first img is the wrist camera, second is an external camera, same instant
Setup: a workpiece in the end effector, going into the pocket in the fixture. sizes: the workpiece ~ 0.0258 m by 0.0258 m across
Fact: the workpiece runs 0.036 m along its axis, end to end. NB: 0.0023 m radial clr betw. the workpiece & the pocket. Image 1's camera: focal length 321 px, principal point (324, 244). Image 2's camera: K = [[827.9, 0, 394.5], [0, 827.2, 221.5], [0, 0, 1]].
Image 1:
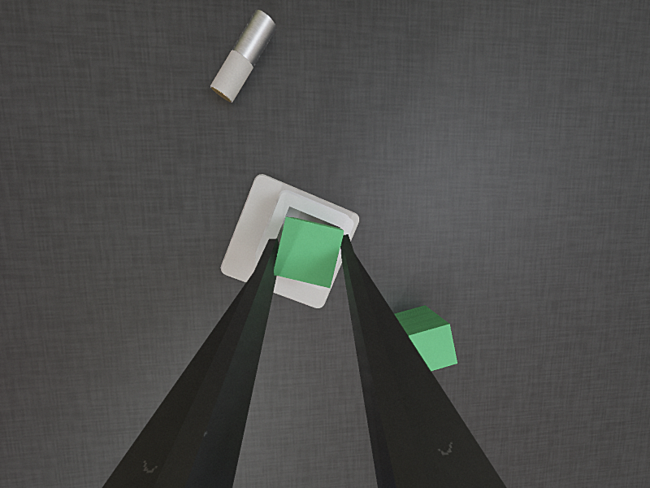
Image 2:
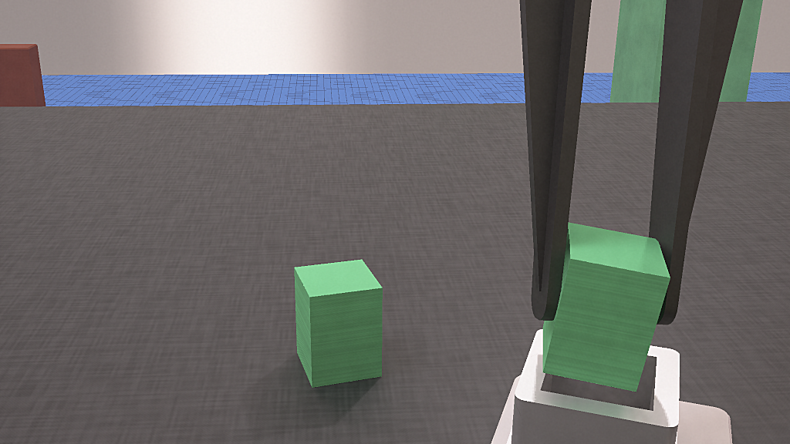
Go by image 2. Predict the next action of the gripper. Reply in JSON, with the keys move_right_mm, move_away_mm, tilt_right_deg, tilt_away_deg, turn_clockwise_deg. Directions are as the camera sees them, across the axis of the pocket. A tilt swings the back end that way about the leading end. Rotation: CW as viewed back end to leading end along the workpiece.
{"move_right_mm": 4.4, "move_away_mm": -0.1, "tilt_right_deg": -7, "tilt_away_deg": 0, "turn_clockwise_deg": 9}
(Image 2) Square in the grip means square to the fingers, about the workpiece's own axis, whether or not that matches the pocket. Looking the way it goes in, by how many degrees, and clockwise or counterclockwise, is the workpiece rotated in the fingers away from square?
It's rotated 17° clockwise away from square.
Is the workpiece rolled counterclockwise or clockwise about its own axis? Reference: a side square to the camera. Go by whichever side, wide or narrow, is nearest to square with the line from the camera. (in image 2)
Counterclockwise
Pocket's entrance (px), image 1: (304, 242)
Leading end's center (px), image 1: (312, 246)
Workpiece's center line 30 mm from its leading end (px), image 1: (309, 251)
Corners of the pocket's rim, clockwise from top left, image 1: (289, 206), (340, 227), (319, 277), (268, 257)
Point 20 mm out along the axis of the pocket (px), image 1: (306, 247)
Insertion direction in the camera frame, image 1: [-0.10, -0.12, 0.99]
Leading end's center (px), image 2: (586, 358)
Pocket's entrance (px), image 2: (600, 373)
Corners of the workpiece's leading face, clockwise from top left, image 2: (542, 327), (627, 344), (636, 392), (542, 372)
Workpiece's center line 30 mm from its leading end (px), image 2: (611, 266)
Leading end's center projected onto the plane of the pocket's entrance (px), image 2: (585, 370)
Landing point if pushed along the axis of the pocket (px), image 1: (312, 245)
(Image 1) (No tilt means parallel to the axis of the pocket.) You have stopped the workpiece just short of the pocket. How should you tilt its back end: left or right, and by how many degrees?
Right, 7°
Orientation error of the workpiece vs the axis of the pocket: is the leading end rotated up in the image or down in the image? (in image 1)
Down
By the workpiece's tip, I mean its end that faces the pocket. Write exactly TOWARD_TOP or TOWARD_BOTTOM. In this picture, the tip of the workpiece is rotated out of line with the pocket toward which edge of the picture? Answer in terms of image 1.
TOWARD_BOTTOM
